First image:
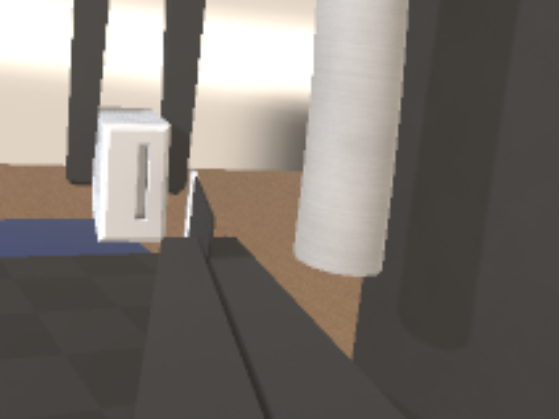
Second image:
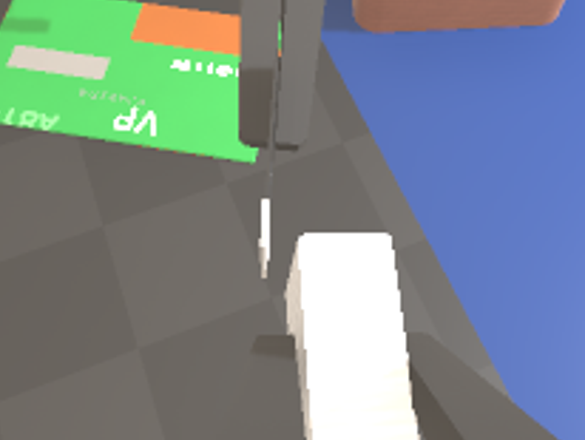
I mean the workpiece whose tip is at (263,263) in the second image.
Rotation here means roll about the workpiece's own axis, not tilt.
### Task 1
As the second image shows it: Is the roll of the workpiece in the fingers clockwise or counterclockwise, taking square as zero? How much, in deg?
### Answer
Counterclockwise, 6°

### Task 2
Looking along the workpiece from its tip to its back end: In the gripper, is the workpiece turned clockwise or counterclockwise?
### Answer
Counterclockwise

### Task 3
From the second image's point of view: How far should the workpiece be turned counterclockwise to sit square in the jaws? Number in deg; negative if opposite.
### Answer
-6
